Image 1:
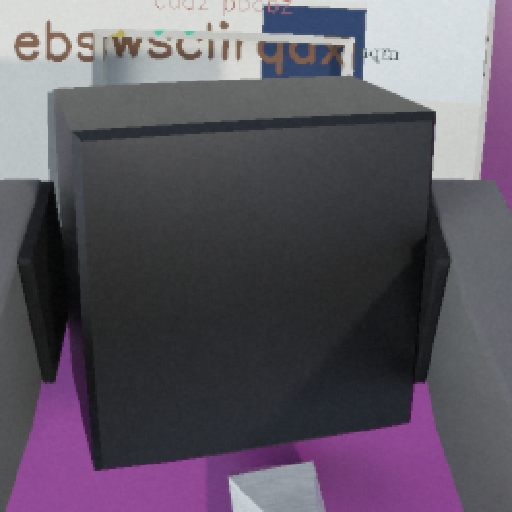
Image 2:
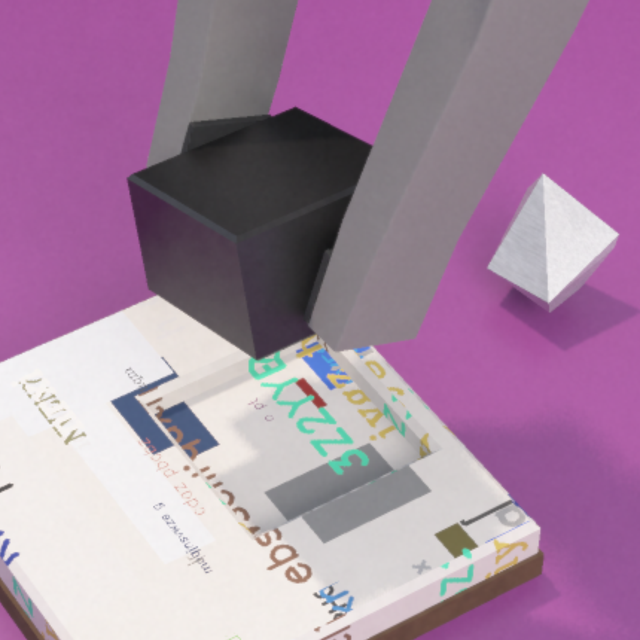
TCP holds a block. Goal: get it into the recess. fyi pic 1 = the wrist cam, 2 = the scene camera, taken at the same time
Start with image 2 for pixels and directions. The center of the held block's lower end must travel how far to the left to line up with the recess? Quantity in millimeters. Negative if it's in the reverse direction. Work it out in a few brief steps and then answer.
Leading end at (287, 289), recess at (287, 422)
Gap along the axis ≈ 40.4 mm
Pushed straight in, it lands at (285, 420)
Its miss has a component of 2.1 px to the left
Scale that way ≈ 4.54 px/mm
Offset = 2.1 / 4.54 = 0.5 mm
Answer: -0.5

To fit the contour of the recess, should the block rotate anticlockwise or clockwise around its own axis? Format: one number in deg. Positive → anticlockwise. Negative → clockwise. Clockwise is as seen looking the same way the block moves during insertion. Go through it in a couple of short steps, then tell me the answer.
Across its leading end, its midline runs from (205, 325) to (367, 253)
Matched to the recess, that would run from (203, 324) to (368, 254)
So it's rolled about 2° anticlockwise
Answer: -2

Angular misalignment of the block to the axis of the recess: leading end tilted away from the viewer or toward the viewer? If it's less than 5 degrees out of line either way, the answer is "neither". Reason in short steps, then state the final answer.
If it were straight, the block would be seen about 46° from end-on
It's seen about 62° from end-on
Its tail end leans 62 - 46 = 16° away from the viewer, so its leading end points toward the viewer
Answer: Toward

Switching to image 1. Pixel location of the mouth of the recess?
(219, 160)

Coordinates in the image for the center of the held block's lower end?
(207, 224)

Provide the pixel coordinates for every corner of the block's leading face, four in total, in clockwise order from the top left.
(60, 94), (342, 80), (331, 333), (77, 363)

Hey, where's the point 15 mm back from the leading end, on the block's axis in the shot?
(234, 260)

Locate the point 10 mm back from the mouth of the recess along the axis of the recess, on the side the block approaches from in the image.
(215, 173)

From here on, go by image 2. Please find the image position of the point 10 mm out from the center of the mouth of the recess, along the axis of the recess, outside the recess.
(287, 391)

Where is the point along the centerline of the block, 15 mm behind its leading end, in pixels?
(277, 226)

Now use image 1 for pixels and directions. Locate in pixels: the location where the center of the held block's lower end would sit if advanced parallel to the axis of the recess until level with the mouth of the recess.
(222, 159)

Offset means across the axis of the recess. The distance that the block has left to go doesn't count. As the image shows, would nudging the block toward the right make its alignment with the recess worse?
Yes

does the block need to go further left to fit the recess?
yes
